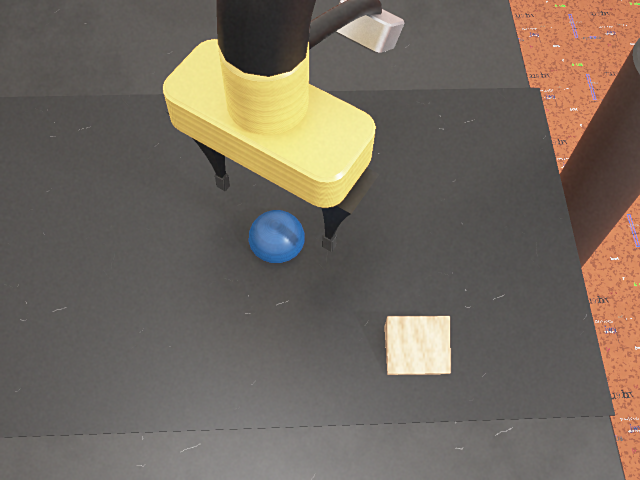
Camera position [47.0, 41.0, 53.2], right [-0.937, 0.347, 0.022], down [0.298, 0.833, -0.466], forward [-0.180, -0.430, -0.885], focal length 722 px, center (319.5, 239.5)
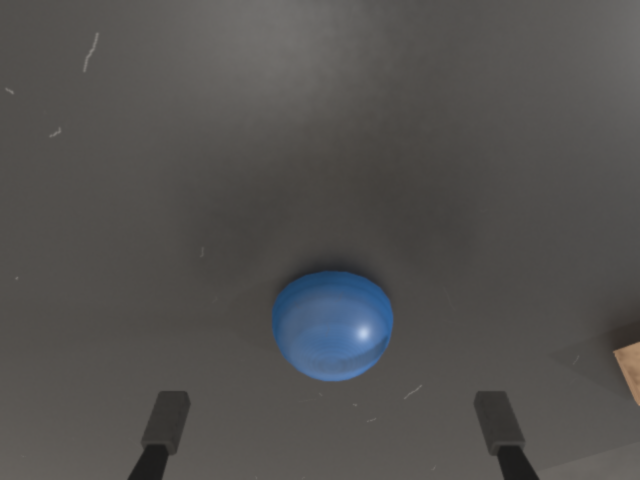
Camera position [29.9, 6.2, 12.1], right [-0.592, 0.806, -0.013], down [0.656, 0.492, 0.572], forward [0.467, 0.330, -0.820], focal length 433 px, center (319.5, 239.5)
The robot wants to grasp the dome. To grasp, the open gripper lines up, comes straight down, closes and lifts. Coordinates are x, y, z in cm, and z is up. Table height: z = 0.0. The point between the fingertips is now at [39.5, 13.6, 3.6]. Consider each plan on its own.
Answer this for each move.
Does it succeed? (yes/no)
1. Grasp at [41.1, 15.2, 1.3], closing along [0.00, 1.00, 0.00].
no
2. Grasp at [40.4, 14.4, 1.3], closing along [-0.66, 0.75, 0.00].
no
